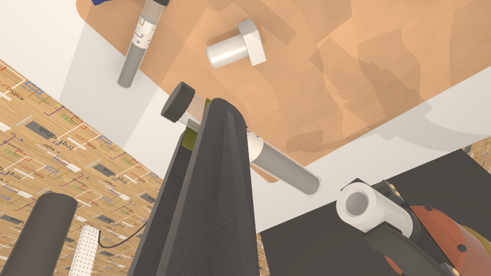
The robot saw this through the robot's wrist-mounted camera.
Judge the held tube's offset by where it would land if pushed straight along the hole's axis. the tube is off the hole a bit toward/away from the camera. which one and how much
away, 8 mm
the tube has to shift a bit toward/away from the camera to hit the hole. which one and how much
toward, 8 mm
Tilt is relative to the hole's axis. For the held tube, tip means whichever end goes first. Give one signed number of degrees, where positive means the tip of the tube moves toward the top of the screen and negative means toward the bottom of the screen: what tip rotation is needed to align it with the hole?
2
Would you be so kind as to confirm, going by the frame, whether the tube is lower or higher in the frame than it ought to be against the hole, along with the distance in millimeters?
Lower, 5 mm
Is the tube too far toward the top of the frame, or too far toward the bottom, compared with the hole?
Too far toward the bottom
